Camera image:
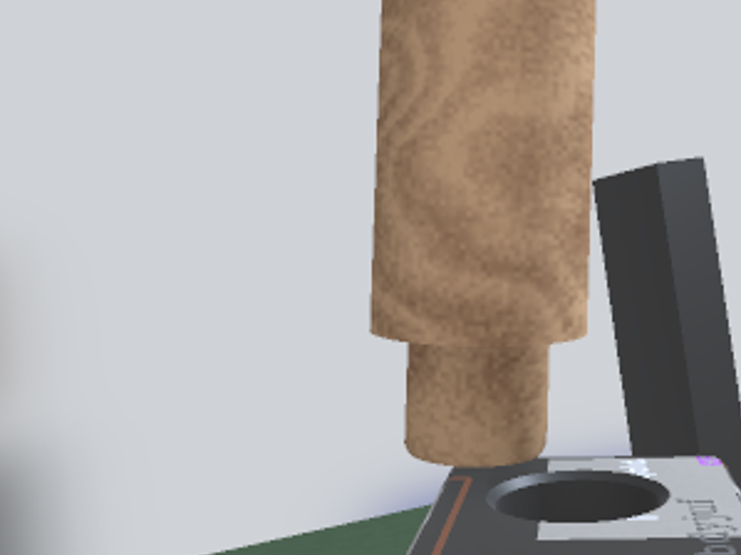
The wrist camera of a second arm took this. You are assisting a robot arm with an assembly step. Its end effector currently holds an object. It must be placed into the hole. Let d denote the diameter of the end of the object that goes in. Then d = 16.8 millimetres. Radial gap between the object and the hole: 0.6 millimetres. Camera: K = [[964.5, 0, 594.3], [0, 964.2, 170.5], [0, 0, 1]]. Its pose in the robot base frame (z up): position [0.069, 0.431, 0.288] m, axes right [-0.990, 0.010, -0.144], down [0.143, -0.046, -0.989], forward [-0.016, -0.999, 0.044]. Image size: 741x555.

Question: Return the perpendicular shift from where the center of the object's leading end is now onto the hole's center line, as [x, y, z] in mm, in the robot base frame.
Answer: [-12.1, 10.9, -1.6]

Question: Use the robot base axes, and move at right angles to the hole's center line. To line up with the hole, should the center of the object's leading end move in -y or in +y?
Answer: +y

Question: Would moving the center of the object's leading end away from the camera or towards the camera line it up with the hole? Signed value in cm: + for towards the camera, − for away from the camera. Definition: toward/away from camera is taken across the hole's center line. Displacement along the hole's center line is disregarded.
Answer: +1.17

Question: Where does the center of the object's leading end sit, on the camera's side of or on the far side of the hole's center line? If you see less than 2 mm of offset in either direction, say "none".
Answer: Far side

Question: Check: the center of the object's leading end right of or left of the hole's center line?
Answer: Left

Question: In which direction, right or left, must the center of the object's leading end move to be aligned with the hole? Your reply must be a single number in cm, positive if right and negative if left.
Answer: +1.15

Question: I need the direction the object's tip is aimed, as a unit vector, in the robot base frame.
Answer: [0.17, -0.01, -0.99]

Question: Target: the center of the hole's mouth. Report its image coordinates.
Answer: (578, 494)

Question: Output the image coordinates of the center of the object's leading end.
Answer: (476, 448)

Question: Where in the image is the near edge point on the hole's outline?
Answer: (583, 520)

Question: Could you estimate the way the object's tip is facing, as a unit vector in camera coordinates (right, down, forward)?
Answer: [-0.03, 1.00, -0.03]

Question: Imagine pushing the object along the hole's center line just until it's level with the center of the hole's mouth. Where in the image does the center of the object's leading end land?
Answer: (476, 469)

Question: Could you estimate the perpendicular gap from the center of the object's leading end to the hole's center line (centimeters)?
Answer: 1.64 cm
